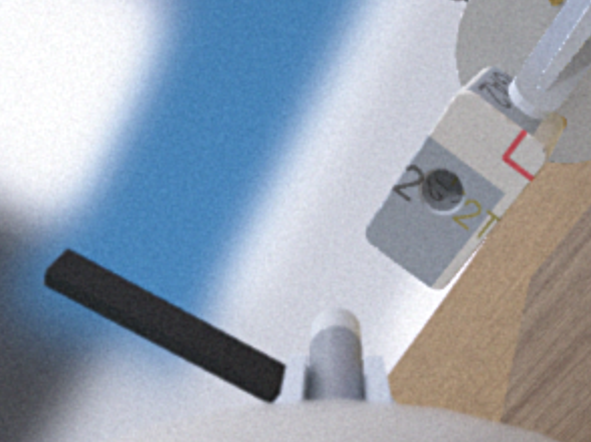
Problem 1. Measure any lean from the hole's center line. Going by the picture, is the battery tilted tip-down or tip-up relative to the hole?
tip-down

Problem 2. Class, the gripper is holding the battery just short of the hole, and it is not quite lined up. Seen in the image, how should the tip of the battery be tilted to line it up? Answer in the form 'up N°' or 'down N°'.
up 7°

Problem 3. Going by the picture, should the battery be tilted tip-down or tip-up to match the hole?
tip-up

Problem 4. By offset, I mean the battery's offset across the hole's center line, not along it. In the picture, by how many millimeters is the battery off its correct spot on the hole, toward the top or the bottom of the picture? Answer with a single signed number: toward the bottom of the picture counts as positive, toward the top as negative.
+12.6 mm

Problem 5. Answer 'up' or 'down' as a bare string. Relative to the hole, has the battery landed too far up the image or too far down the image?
down

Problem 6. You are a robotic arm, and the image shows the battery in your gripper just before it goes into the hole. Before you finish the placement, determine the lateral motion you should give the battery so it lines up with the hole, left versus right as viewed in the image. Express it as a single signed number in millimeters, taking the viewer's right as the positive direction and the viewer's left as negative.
+7.2 mm

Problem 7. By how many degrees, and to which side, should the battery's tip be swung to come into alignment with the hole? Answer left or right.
21 degrees, right

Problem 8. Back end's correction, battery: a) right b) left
b
